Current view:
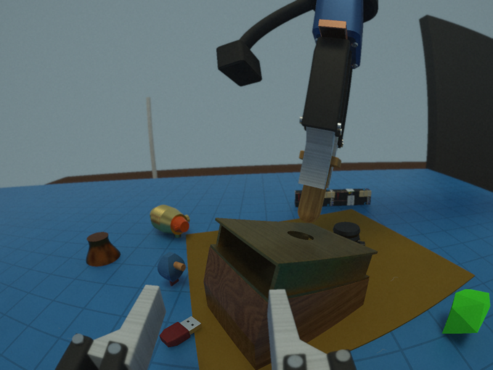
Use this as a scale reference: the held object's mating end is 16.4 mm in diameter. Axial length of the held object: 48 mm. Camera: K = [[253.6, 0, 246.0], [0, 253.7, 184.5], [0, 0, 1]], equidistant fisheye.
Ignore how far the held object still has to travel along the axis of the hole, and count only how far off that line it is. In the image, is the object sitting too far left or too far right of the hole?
Right
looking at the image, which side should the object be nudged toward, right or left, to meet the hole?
left
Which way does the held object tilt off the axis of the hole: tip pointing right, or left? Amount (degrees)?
0 degrees
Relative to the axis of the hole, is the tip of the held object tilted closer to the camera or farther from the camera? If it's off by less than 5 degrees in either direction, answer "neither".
neither
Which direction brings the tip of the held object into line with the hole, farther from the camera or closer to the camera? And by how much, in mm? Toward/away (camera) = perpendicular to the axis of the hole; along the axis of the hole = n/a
Unclear from this view: somewhere between 6 mm closer and 7 mm farther. A closer look or another angle would help.
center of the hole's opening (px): (300, 235)
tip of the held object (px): (306, 222)
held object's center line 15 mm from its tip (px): (311, 201)
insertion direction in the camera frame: [-0.20, 0.98, 0.09]
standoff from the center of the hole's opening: 11 mm
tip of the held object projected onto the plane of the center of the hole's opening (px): (302, 236)
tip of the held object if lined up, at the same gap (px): (304, 221)
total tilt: 0 degrees
